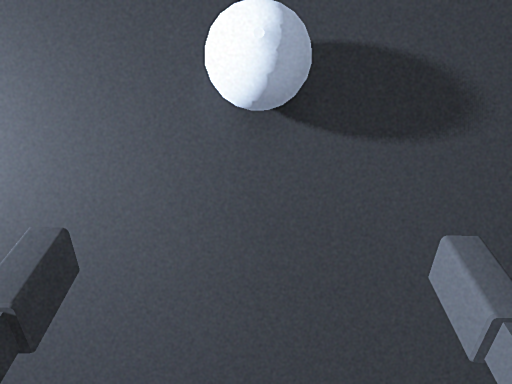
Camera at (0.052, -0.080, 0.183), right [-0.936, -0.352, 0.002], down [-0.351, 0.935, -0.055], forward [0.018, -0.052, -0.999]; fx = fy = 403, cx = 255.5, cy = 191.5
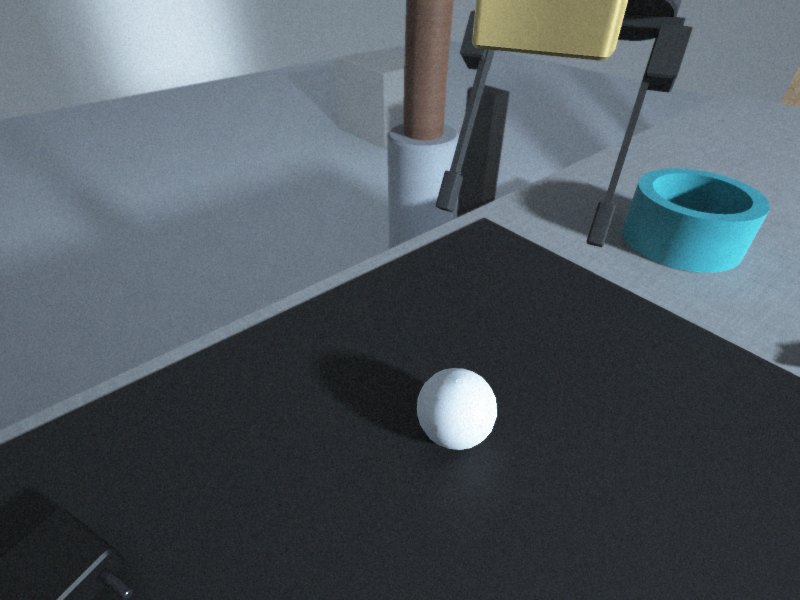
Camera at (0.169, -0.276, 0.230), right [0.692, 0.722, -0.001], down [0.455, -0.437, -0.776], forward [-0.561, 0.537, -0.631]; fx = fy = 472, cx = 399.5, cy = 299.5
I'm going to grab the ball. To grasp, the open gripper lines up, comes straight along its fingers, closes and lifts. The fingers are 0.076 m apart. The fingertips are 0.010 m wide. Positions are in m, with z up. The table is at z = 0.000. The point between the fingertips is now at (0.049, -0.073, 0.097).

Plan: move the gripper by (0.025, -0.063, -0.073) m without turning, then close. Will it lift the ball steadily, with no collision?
Yes

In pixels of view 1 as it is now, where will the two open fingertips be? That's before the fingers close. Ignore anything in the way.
(157, 64) and (346, 68)
